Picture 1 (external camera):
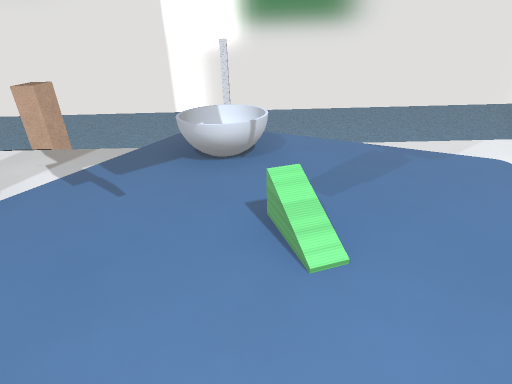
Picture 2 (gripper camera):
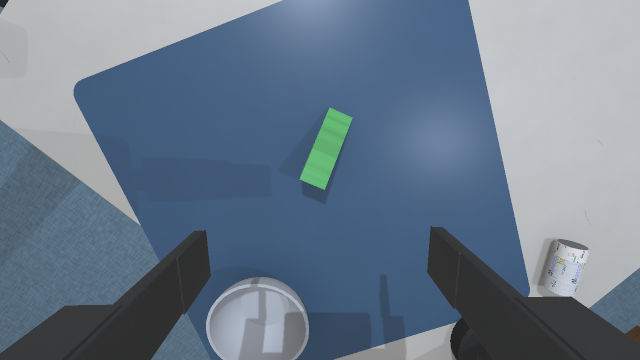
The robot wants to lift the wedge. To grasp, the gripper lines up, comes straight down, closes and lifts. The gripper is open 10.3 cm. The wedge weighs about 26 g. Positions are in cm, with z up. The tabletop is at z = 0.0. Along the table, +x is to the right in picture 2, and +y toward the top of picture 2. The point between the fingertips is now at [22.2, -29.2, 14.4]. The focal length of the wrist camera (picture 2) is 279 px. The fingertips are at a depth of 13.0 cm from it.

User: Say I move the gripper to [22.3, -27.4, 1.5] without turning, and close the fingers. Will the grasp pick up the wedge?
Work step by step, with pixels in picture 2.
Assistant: Open fingertips: [261, 167] and [375, 166]
Their height above the table: 1.5 cm
Way in: clear.
The fingers overlap it by 1.9 cm from their tips.
Width at the pads: 3.3 cm
Once gripped, the pads press on it head-on.
Weight: about 26 g
Center of mass: [322, 155], 1.3 cm horizontally from the middle of where it's gripped
The pads can hold that.
Answer: Yes

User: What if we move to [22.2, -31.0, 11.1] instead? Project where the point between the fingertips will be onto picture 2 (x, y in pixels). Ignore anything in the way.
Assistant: [318, 254]

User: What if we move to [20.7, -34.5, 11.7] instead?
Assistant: [293, 311]

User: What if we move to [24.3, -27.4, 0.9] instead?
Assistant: [340, 165]

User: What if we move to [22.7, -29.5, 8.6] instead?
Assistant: [325, 215]
